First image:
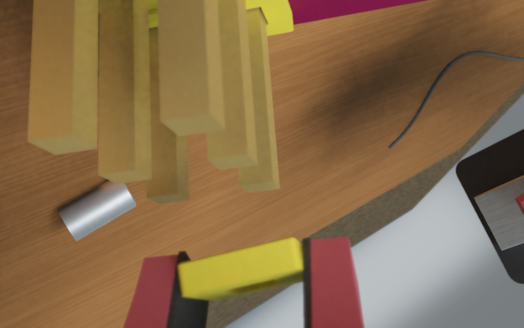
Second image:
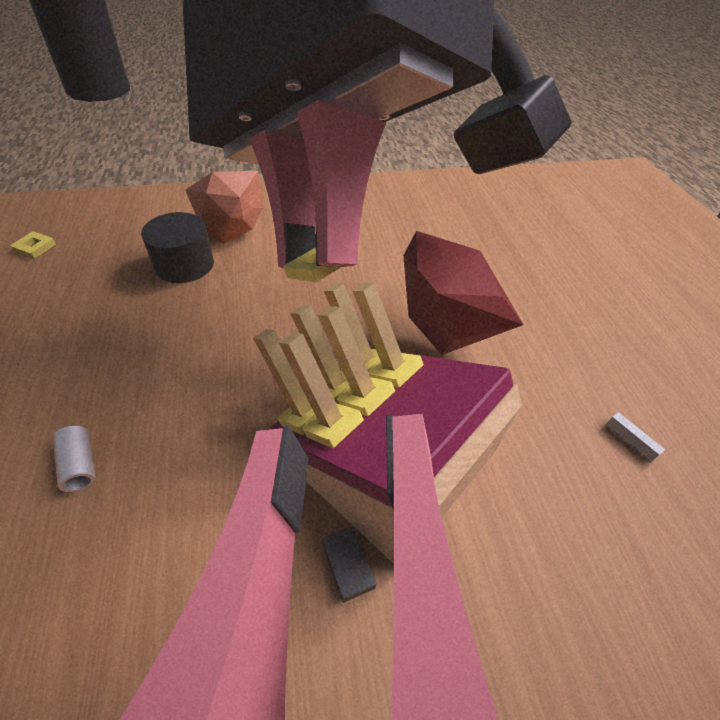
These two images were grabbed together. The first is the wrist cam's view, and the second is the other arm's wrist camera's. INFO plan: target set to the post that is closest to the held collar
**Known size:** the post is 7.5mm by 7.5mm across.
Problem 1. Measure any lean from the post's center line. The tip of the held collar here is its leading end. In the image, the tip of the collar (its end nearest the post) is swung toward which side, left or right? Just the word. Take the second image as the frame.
left
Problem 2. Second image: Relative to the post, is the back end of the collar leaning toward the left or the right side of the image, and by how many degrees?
Toward the right side, 5 degrees
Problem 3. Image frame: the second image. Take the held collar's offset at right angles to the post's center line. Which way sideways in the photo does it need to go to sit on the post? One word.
left
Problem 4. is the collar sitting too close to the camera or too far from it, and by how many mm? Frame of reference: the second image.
too close to the camera, 0.8 mm
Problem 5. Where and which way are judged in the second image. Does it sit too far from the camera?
No.
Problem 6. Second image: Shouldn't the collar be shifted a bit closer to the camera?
No
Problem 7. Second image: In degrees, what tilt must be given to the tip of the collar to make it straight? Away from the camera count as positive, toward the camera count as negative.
-6°
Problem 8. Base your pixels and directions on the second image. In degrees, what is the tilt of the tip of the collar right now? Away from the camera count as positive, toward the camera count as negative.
+6°
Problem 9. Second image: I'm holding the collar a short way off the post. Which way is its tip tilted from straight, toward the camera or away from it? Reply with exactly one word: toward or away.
away
